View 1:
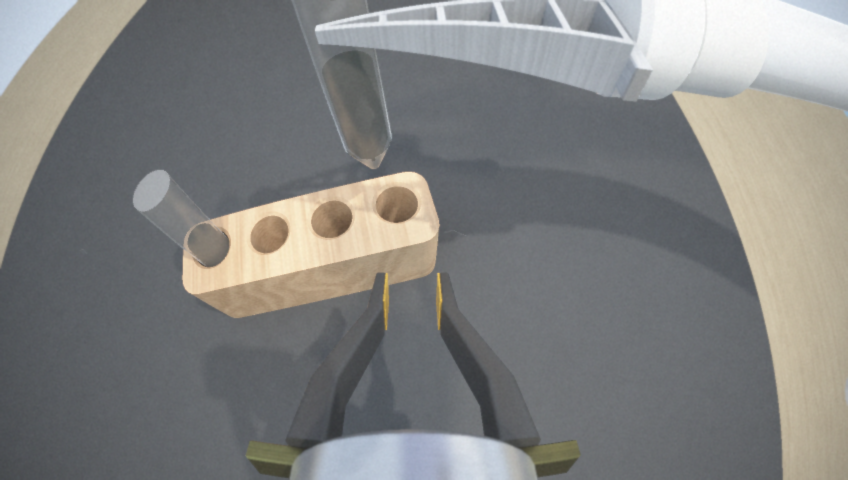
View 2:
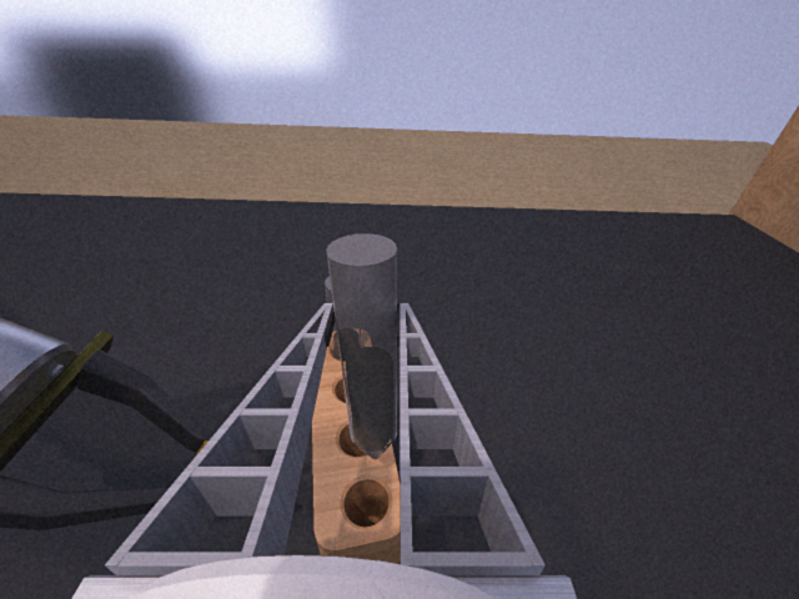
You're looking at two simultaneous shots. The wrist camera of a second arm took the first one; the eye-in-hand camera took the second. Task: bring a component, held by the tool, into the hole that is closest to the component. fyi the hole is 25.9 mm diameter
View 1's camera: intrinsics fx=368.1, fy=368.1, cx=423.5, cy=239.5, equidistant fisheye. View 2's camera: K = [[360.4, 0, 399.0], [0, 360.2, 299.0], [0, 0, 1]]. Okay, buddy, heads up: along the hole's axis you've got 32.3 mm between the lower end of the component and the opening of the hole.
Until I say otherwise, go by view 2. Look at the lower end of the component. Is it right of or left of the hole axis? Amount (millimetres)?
right, 5.8 mm
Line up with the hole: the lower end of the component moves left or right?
left
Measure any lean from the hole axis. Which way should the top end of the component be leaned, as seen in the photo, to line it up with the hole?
Right
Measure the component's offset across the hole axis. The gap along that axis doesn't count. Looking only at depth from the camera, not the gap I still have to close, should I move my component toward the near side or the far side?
Toward the near side.
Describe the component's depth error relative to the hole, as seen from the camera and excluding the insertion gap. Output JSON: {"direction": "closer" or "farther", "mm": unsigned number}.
{"direction": "farther", "mm": 9.7}
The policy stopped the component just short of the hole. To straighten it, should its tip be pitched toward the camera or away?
Its tip should be pitched away from the camera.
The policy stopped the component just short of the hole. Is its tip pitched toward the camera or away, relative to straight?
Its tip is pitched toward the camera.
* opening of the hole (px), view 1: (396, 202)
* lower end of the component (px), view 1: (374, 164)
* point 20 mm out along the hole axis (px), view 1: (394, 183)
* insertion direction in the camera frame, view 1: [-0.01, 0.43, 0.90]
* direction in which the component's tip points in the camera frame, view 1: [0.05, 0.39, 0.92]
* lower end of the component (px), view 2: (375, 454)
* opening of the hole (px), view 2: (366, 500)
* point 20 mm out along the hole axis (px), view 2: (365, 484)
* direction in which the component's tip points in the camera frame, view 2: [0.00, 0.82, 0.57]
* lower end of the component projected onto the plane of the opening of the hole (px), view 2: (375, 482)
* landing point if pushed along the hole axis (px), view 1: (379, 196)
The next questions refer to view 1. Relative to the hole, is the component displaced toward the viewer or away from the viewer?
Away from the viewer
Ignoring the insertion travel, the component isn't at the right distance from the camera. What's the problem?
It's too far from the camera.
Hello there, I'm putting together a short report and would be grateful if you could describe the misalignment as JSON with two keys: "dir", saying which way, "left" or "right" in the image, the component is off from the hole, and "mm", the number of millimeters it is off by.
{"dir": "left", "mm": 9.6}
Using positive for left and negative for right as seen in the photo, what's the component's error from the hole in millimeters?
+9.6 mm
